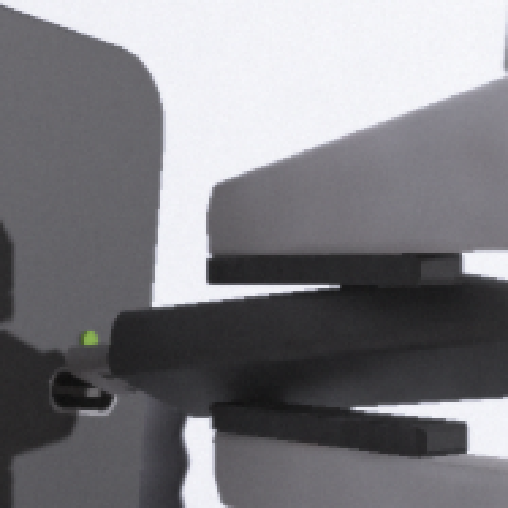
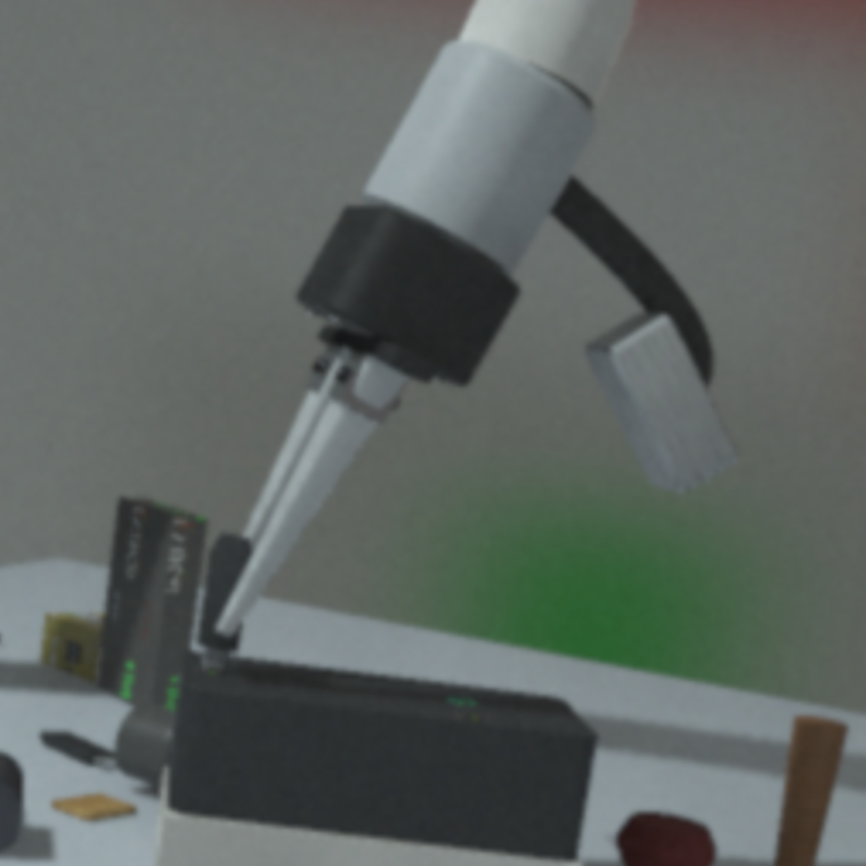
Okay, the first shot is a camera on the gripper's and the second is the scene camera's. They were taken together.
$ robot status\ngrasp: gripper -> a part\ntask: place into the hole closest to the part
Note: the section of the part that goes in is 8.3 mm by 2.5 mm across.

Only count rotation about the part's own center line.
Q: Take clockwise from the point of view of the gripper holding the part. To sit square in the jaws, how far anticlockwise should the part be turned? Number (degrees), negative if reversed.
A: +23.1

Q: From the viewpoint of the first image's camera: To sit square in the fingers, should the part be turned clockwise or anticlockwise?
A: anticlockwise
